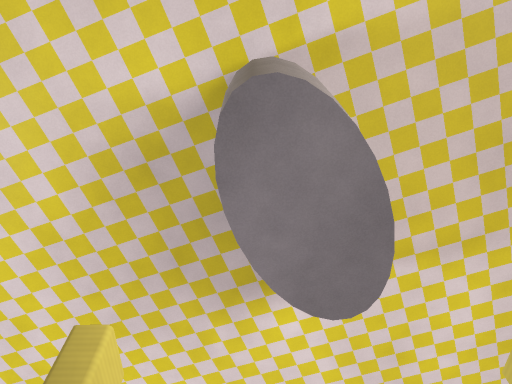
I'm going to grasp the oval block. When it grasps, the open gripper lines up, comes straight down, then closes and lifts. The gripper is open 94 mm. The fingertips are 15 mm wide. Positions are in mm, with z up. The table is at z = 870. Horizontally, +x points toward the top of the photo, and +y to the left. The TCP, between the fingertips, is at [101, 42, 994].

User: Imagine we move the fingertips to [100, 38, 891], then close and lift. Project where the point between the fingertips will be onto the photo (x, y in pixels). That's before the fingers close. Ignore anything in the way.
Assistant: [293, 173]

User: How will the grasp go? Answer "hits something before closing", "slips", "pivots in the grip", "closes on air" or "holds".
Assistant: holds

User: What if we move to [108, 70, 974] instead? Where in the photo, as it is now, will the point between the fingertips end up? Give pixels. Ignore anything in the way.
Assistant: [208, 272]

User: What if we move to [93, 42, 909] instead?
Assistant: [286, 202]

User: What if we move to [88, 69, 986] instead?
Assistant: [209, 360]

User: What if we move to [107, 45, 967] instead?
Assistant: [295, 259]

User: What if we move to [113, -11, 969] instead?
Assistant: [495, 243]

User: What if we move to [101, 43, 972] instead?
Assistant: [302, 287]

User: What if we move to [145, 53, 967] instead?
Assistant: [269, 134]
